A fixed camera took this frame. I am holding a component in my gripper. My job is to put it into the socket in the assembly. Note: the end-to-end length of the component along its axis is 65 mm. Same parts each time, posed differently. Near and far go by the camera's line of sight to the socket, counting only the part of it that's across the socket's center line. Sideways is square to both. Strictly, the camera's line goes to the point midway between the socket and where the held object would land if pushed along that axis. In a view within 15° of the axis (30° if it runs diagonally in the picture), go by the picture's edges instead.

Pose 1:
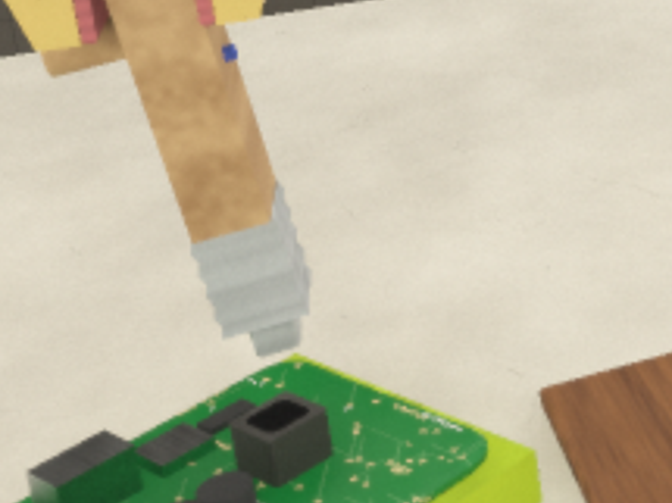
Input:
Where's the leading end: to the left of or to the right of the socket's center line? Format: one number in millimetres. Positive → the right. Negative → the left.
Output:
1.8

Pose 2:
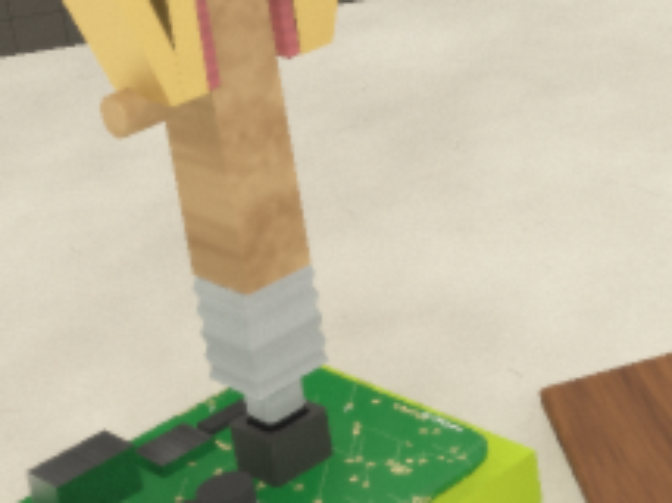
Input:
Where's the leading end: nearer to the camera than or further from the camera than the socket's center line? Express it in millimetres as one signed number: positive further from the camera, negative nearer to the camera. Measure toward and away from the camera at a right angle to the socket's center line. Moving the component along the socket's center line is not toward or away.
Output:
0.0
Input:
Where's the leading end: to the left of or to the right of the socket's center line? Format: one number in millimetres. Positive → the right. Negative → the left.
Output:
0.0

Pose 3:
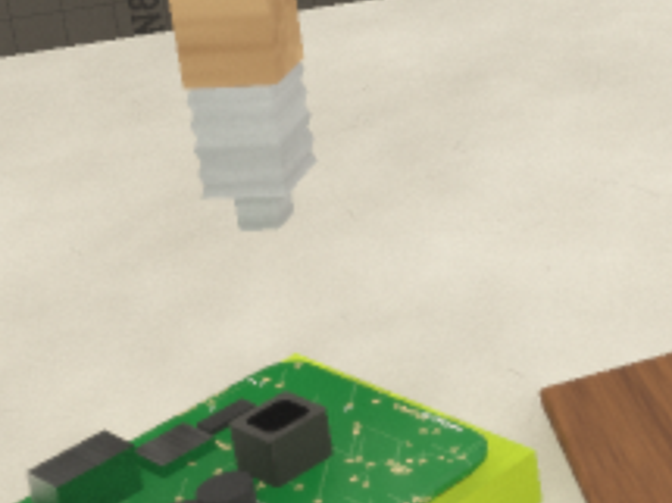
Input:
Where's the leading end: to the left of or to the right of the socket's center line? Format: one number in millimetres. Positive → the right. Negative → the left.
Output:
2.7

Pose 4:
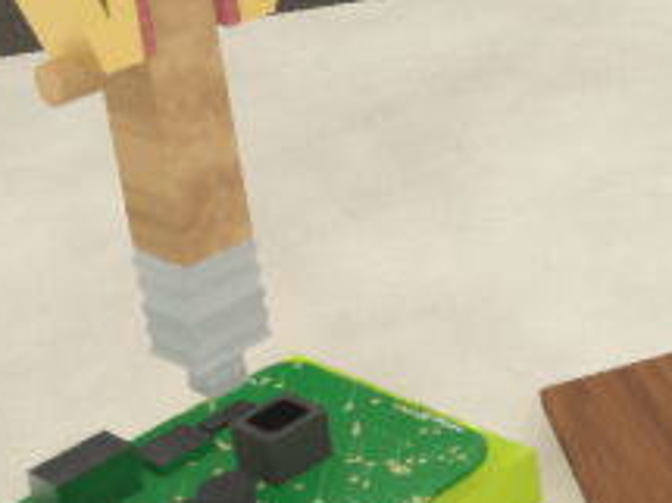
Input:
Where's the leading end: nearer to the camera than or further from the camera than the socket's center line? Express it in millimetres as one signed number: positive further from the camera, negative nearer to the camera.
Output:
-0.2
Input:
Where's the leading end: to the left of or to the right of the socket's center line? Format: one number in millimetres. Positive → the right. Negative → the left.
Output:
-6.3

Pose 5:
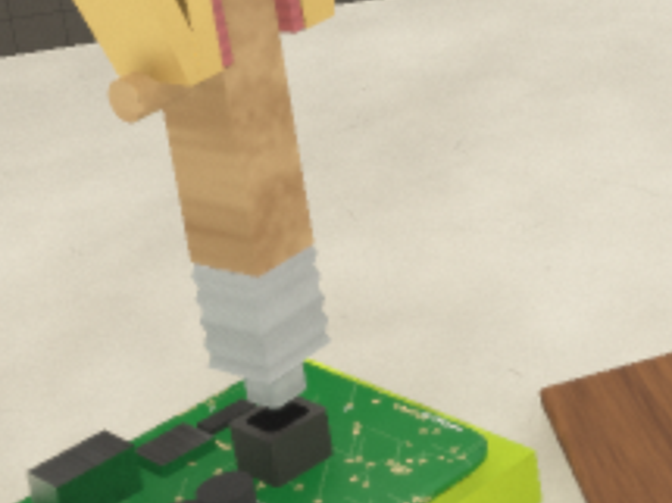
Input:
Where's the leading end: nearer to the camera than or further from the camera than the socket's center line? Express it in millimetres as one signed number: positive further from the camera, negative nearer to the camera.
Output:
-2.0
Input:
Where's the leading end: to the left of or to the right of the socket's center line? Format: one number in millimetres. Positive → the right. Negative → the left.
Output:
0.4

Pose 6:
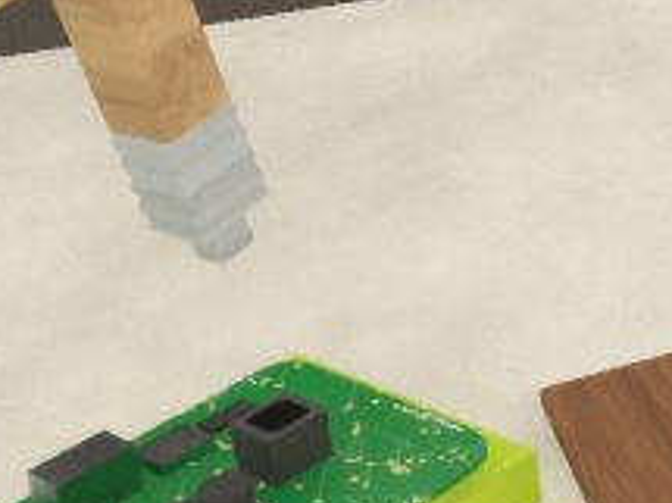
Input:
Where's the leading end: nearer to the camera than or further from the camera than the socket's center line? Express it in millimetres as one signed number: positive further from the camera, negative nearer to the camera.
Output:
-1.9
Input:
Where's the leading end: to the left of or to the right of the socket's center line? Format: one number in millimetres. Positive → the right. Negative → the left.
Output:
-2.6

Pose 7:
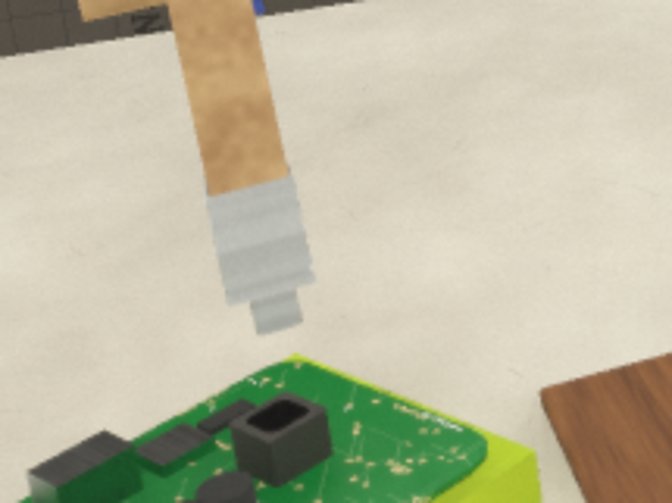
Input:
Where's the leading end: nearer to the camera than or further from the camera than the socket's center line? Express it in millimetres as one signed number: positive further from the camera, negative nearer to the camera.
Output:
-3.2
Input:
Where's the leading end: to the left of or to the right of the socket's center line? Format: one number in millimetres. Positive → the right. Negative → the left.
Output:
2.0

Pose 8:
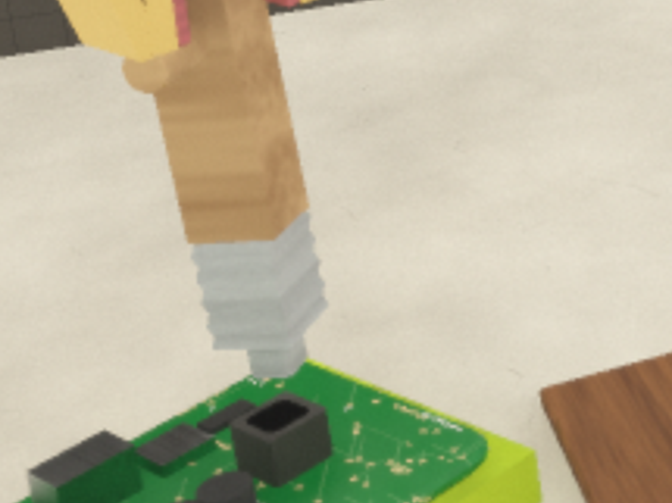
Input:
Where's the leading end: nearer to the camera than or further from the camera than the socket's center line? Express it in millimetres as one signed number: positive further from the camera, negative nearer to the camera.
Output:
-2.2
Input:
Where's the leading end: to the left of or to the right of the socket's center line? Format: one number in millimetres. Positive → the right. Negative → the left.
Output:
1.4
